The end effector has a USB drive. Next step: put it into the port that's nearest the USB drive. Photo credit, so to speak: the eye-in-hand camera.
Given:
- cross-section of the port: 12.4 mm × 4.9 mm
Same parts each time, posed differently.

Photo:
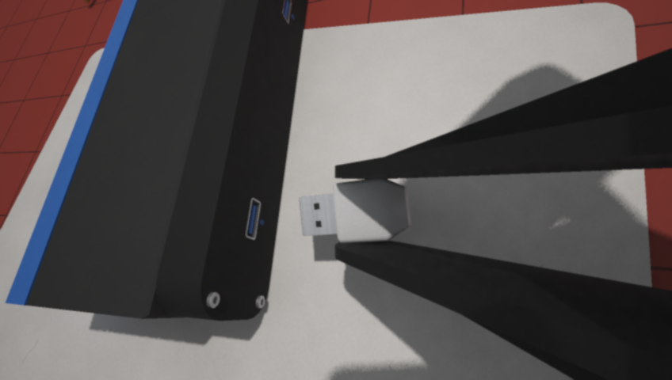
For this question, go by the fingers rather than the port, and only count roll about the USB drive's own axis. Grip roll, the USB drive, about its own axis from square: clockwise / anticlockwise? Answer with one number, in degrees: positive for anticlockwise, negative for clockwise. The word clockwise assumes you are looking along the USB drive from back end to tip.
0.1
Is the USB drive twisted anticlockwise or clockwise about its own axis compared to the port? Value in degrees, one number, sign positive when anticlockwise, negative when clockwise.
19.6
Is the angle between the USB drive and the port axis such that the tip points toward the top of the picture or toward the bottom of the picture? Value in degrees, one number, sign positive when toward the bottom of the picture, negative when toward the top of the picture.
4.0
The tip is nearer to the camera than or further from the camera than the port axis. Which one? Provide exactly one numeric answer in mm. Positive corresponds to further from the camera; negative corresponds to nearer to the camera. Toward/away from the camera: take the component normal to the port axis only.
-2
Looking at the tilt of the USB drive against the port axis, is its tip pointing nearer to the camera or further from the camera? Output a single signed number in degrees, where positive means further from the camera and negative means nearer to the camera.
1.4

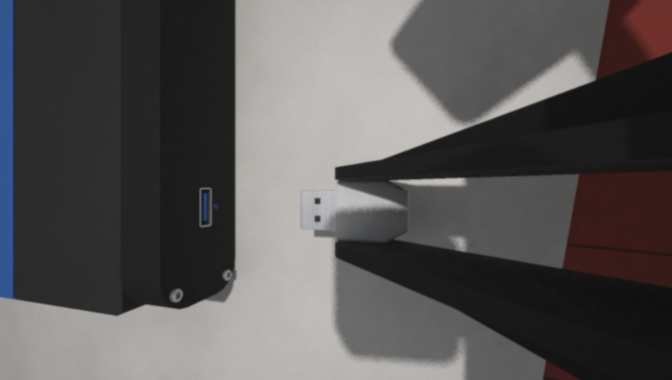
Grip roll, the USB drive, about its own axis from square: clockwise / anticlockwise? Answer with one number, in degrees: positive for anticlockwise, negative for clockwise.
0.0
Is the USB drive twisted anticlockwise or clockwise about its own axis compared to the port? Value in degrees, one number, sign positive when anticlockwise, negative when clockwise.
0.0
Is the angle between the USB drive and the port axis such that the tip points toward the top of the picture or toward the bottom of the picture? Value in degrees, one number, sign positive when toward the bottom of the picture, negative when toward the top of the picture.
0.0
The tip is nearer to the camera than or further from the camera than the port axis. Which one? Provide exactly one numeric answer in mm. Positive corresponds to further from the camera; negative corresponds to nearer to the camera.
0
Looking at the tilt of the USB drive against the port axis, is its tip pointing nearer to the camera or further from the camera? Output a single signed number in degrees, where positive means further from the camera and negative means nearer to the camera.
0.0

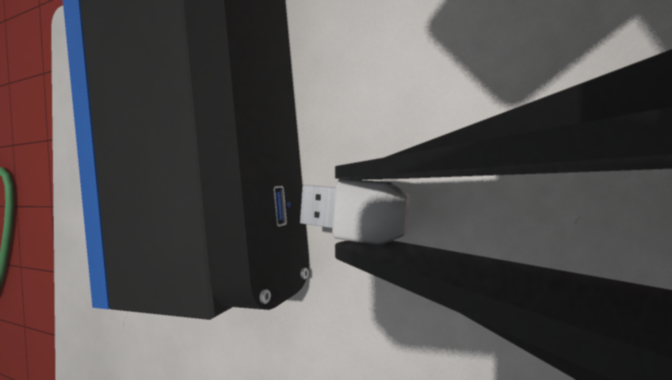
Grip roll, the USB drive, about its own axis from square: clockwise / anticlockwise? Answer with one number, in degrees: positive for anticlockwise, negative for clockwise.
0.2
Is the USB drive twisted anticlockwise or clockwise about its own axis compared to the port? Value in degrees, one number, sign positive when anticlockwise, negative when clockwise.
-2.2
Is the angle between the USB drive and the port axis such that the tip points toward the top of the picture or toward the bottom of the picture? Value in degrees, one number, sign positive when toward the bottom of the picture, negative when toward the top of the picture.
-9.4
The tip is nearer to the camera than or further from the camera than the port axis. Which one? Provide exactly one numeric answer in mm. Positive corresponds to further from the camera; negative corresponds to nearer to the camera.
-4
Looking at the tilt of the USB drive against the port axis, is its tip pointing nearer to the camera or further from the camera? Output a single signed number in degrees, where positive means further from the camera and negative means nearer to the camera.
-0.5

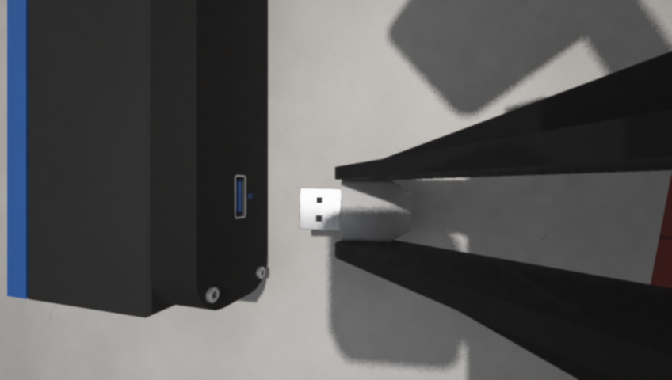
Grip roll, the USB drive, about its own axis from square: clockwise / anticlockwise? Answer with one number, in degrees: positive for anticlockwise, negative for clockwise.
-2.4
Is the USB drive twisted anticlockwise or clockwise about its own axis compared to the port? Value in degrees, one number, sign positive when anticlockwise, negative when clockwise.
-2.6
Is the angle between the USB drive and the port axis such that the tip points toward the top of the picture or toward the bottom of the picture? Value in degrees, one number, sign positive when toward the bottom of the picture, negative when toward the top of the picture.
-0.6
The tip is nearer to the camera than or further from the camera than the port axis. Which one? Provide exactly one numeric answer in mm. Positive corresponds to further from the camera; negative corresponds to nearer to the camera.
3
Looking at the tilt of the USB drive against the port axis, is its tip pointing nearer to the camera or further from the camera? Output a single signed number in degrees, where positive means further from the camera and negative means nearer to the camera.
-13.8

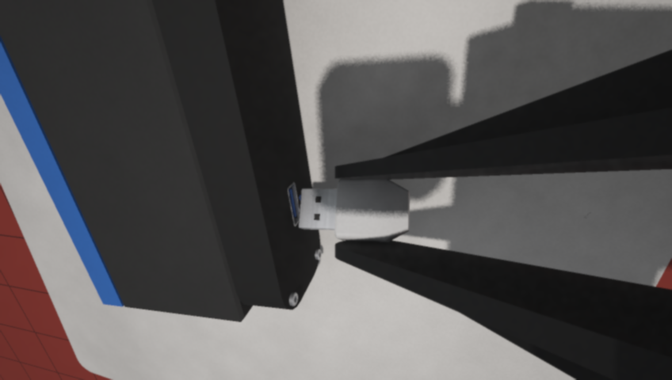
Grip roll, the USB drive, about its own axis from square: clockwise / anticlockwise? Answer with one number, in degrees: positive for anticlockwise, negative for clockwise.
-12.3
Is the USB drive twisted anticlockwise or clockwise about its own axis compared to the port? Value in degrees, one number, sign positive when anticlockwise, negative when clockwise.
-35.1
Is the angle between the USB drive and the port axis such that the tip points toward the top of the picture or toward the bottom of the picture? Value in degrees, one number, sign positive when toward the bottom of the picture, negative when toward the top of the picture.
-0.4
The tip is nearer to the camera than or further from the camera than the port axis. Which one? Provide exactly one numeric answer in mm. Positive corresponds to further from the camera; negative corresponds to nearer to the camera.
-2
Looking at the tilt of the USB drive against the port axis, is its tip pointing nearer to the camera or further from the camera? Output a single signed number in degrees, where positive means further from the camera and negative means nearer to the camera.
-0.2

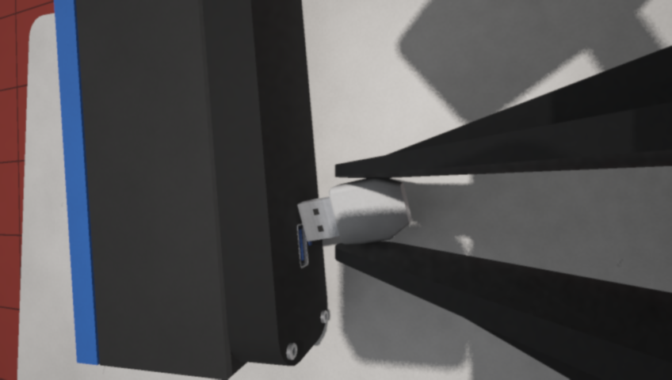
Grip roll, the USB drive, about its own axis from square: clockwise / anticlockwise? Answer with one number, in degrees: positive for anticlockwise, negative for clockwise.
10.0
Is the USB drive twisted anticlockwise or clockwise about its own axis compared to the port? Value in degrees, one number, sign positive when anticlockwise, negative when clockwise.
9.5
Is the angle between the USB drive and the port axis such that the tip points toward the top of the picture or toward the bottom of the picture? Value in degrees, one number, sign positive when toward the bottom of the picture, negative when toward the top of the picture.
5.8
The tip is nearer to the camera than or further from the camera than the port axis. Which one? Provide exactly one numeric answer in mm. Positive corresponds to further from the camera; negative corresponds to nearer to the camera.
0
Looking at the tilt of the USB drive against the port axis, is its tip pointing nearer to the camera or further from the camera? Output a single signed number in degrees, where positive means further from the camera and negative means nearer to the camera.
4.1

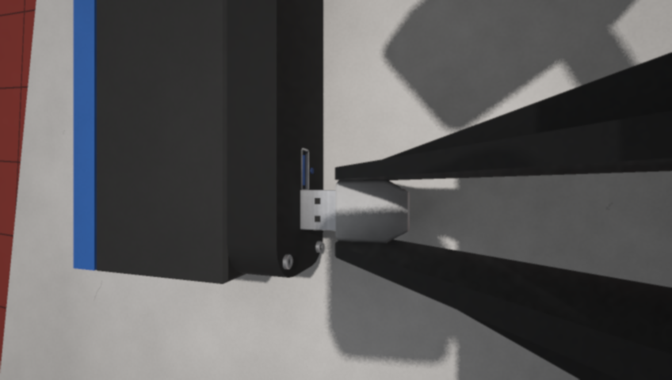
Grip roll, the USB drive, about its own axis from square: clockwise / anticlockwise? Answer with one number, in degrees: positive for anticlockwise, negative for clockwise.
0.0
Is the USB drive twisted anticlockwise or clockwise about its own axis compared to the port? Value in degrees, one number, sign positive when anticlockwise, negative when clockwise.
0.0
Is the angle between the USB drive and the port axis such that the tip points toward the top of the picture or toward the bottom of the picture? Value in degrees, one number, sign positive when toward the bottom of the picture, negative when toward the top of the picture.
0.0
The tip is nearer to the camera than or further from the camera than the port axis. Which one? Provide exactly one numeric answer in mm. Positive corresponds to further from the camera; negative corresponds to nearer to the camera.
-2
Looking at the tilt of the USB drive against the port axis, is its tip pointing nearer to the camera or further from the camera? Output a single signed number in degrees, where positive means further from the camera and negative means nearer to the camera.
0.0

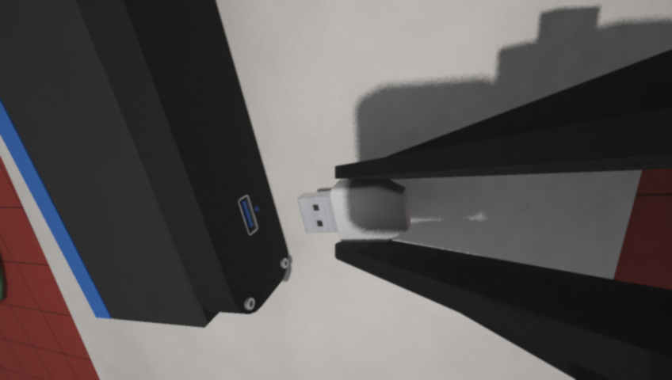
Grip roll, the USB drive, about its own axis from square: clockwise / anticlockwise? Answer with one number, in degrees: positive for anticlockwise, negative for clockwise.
22.0
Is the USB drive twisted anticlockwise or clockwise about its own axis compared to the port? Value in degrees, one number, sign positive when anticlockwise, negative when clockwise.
1.7
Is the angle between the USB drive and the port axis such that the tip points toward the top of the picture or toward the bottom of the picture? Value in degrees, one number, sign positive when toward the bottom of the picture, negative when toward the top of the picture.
-1.5
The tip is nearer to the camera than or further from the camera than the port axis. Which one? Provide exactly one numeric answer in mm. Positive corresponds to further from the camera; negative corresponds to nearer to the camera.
-1
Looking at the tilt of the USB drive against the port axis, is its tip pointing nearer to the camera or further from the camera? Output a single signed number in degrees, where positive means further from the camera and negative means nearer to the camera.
0.4
